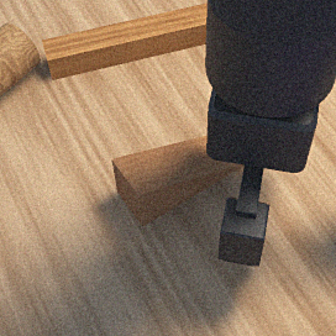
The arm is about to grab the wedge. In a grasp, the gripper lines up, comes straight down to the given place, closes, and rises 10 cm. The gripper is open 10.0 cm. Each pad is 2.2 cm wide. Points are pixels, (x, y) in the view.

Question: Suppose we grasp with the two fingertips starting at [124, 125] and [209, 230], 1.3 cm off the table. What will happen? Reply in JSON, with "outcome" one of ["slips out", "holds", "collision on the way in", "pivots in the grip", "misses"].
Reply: {"outcome": "holds"}
